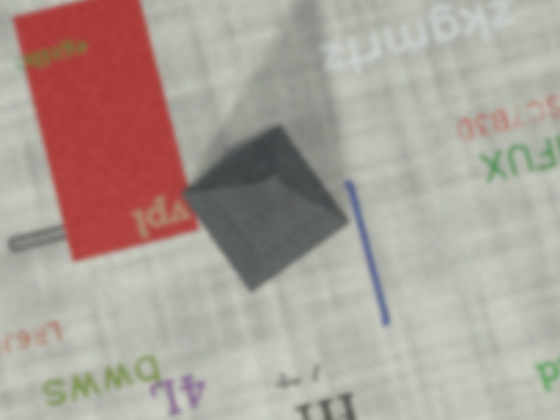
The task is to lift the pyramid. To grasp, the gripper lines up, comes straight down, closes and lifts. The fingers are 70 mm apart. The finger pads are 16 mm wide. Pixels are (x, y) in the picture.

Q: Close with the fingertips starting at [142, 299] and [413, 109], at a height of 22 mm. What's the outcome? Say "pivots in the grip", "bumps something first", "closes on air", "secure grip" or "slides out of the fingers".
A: secure grip
